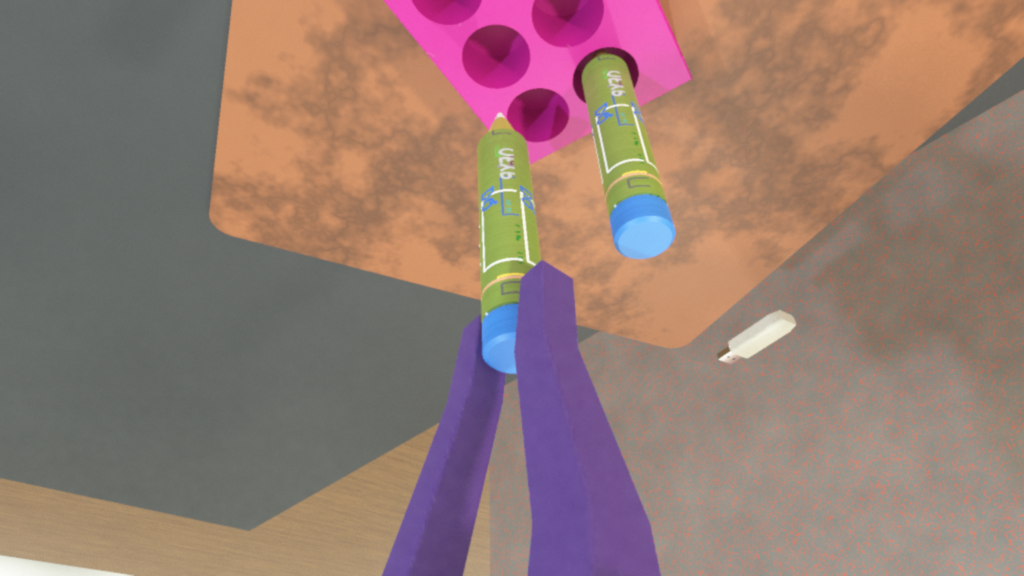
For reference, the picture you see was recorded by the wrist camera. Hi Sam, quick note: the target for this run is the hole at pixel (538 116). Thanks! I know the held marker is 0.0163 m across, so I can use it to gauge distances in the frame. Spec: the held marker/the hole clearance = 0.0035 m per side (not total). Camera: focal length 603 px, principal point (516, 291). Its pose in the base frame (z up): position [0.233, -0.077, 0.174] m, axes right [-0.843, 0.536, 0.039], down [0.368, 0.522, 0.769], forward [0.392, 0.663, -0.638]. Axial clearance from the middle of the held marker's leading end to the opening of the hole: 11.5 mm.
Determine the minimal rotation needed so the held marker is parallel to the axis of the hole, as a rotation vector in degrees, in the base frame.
[-1, 2, 0]

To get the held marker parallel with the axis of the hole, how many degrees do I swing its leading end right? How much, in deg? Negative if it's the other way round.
1.3

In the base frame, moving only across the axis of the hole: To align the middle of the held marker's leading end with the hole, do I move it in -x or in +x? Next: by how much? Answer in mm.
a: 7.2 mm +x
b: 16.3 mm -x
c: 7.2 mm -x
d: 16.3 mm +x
c

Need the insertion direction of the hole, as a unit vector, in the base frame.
[0.00, 0.00, -1.00]

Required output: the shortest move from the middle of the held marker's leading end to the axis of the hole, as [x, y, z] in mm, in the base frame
[-7.2, 15.0, 0.0]

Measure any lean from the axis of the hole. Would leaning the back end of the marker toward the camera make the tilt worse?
Yes

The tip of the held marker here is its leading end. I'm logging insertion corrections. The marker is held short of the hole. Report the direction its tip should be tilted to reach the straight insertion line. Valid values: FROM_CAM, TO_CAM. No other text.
TO_CAM

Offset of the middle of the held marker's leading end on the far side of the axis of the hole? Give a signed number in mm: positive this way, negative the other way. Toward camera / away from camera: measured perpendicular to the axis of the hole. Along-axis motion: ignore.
-9.7

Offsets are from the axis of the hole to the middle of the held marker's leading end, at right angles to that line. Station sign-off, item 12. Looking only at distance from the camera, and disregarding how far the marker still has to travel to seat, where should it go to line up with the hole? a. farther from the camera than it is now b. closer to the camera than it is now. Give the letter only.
a

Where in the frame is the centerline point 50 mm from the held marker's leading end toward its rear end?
(507, 210)

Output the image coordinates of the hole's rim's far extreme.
(539, 142)

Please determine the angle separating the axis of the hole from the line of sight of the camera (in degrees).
34.4°

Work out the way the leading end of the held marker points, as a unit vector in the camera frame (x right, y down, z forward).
[-0.06, -0.75, 0.66]

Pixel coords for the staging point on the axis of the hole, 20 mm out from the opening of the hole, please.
(541, 149)

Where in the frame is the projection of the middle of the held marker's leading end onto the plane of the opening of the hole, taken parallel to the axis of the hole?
(499, 95)

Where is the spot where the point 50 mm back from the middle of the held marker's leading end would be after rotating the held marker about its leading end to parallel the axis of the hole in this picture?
(503, 214)
